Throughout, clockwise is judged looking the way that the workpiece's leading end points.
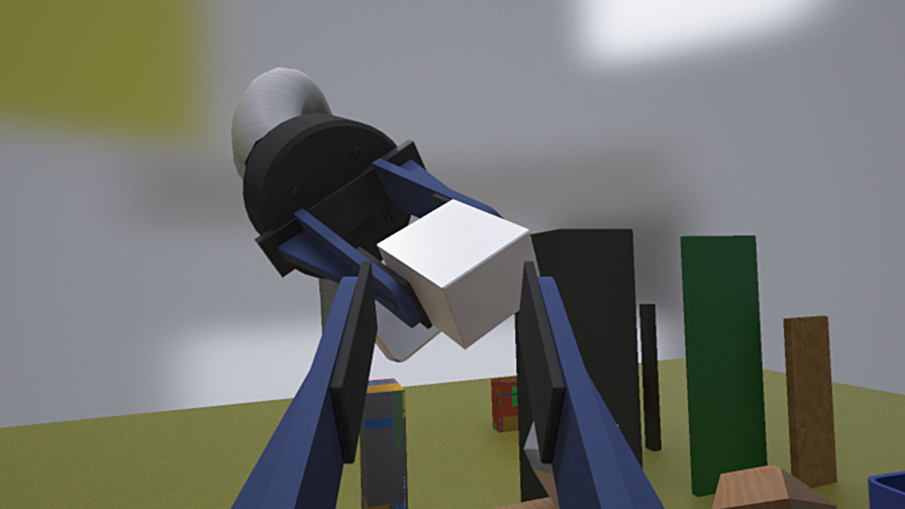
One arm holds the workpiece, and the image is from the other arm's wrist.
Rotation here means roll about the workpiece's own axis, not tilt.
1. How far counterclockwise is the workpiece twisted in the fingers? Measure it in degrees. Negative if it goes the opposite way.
5
